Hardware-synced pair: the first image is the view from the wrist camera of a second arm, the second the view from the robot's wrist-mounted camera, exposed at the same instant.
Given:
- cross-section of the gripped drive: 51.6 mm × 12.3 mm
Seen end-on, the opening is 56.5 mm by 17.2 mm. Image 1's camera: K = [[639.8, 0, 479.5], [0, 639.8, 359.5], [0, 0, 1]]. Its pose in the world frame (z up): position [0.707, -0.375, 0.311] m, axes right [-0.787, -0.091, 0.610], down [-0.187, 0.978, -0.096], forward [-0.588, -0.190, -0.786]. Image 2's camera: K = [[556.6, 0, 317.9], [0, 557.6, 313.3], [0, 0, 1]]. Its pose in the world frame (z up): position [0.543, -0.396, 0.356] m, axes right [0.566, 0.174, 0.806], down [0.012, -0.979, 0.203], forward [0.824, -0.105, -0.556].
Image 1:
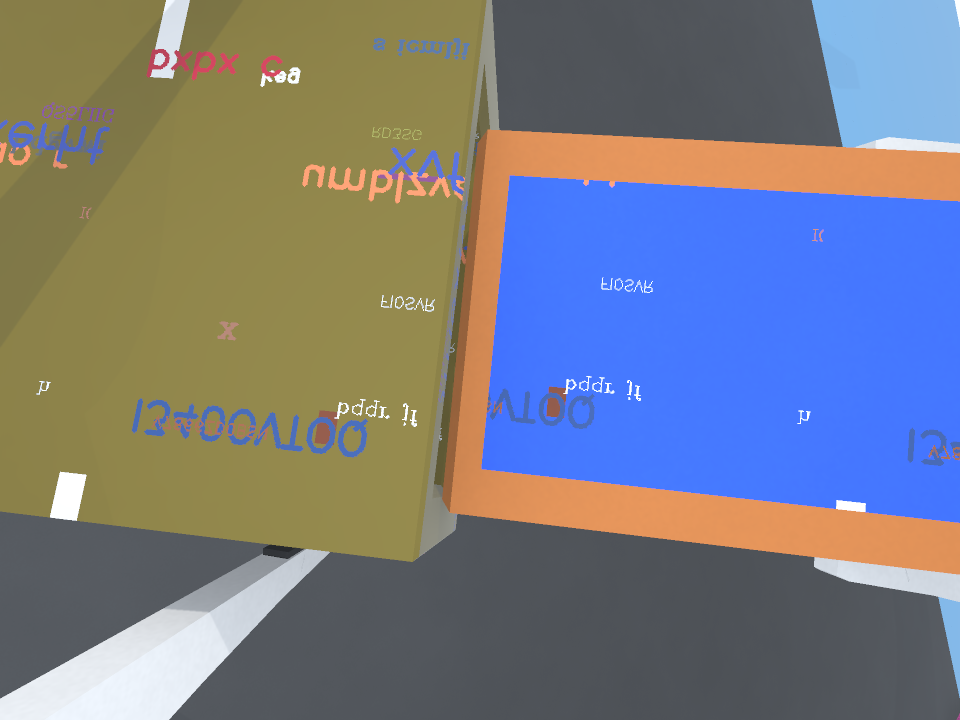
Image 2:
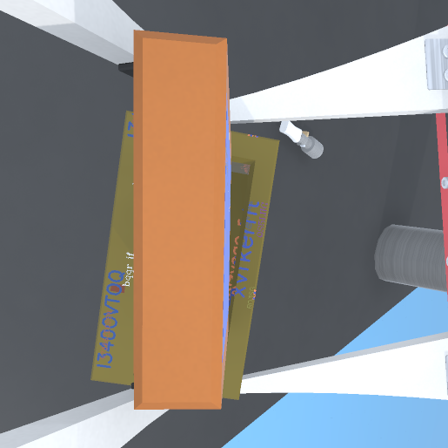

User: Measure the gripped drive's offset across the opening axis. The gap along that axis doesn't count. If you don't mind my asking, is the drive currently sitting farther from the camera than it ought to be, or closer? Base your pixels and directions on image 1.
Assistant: closer

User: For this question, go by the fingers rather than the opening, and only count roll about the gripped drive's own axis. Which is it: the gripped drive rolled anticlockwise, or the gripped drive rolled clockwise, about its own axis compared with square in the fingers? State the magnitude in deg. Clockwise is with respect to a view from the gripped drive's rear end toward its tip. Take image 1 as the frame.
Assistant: clockwise, 2°

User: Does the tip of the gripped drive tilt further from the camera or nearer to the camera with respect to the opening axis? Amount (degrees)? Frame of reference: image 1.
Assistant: further, 2°

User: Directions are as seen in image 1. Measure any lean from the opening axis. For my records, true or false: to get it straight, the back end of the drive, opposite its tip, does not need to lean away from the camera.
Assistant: False

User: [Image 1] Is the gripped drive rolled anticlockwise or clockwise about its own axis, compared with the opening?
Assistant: anticlockwise

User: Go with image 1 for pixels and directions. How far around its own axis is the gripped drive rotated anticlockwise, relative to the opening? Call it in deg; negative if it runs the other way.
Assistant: 8

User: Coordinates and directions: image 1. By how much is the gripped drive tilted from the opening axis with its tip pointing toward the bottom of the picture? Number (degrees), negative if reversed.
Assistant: 0

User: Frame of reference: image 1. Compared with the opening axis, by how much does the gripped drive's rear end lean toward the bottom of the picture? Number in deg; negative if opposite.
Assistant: 0

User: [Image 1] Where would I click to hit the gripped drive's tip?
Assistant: (464, 322)

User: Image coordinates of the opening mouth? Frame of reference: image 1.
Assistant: (466, 288)

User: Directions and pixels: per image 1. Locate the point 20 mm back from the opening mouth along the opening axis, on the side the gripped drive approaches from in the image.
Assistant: (605, 301)

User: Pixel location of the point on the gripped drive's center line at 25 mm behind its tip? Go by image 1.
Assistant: (642, 338)

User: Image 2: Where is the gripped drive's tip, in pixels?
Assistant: (208, 240)

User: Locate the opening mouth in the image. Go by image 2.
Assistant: (205, 257)

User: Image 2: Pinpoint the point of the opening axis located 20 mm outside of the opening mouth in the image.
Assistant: (197, 258)

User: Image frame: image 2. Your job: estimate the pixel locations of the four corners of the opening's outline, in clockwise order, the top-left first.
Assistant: (189, 152), (249, 164), (220, 358), (160, 349)

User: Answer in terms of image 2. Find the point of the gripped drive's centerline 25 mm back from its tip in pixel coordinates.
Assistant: (203, 238)

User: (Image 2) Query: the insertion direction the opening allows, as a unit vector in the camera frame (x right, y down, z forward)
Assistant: [-0.11, -0.11, 0.99]

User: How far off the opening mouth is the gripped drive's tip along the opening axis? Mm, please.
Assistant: 0.4 mm

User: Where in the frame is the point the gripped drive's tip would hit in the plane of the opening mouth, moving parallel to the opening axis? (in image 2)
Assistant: (208, 240)

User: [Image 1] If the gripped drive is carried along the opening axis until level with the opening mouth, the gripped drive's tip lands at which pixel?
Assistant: (462, 322)

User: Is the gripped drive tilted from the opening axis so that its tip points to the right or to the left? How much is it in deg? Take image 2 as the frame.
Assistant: left, 2°

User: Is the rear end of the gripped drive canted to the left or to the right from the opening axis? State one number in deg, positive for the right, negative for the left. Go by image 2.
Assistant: 2

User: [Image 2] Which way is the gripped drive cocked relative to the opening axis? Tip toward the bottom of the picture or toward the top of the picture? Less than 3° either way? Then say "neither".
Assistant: neither
